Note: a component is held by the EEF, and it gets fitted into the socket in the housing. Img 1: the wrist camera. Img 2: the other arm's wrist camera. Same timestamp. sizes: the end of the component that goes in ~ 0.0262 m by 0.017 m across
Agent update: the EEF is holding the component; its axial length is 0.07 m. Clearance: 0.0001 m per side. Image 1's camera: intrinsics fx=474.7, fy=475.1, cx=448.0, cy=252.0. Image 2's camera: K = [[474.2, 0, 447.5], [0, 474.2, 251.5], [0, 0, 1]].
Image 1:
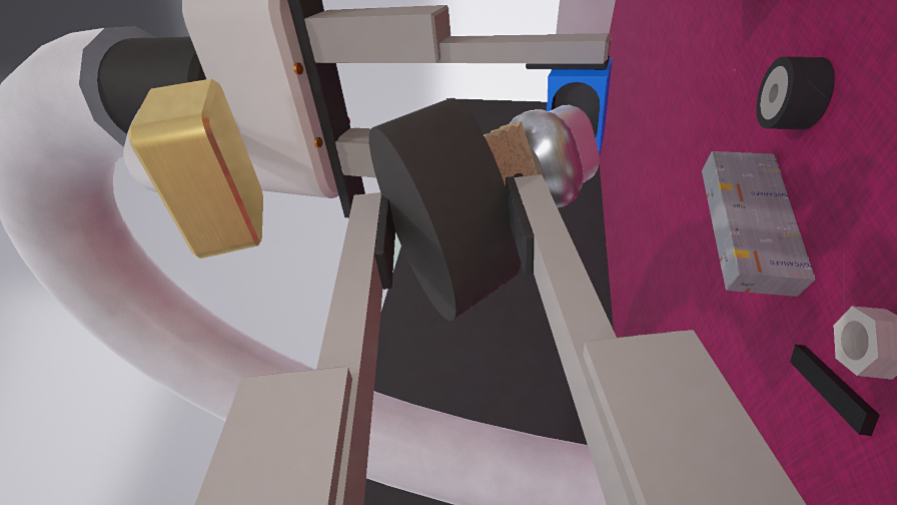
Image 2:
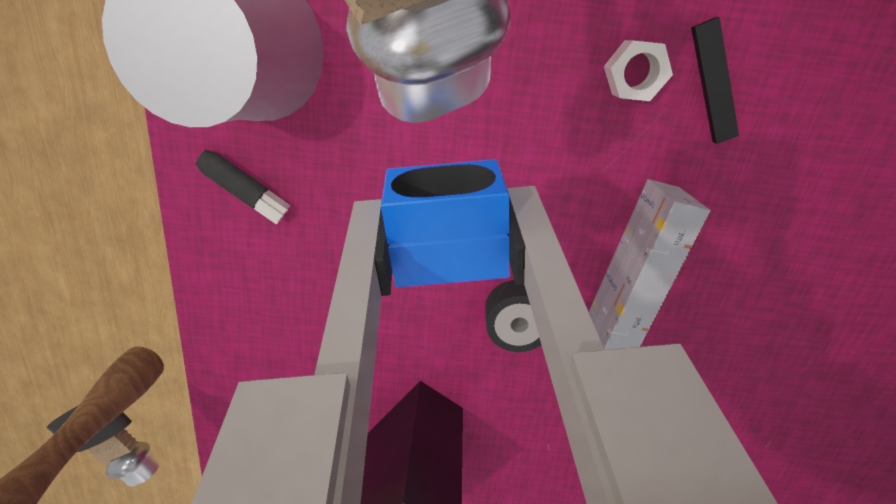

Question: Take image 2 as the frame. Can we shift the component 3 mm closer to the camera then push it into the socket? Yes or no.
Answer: No. Tilt the component's rear end 29° farther from the camera, pivoting on its tip. Turn it 23° clockwise, as seen from its rear end. Then make that move, and guide it straight in.
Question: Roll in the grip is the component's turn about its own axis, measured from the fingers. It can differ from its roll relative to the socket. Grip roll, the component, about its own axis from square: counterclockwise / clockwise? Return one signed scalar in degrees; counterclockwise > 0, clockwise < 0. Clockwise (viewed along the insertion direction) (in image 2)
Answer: 22
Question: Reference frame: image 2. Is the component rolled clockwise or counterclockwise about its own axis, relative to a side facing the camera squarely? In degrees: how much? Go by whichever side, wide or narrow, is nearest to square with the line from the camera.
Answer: counterclockwise, 23°
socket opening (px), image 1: (574, 118)
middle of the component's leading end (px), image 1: (575, 142)
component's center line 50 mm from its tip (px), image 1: (467, 200)
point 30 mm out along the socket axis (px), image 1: (563, 152)
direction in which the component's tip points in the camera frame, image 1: [0.74, -0.44, 0.50]
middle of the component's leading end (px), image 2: (435, 88)
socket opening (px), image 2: (443, 180)
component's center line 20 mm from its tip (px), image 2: (427, 9)
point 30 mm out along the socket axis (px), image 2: (432, 53)
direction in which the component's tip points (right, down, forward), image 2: [0.05, 0.45, 0.89]
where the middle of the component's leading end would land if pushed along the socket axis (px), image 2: (443, 175)
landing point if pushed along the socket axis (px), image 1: (582, 118)
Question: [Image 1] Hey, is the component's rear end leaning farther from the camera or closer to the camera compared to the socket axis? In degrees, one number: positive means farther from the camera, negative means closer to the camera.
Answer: 6
